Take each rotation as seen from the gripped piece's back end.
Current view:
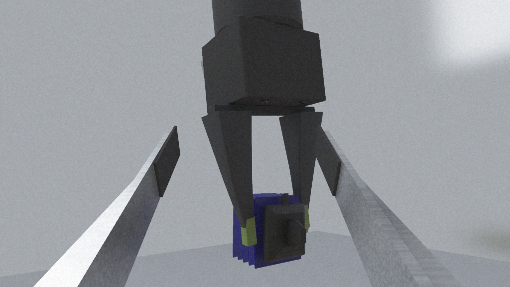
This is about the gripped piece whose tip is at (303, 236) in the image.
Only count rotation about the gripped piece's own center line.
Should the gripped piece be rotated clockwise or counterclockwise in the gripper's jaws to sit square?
clockwise
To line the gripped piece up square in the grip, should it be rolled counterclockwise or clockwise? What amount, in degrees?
clockwise, 7°
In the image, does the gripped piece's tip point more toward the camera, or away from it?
toward
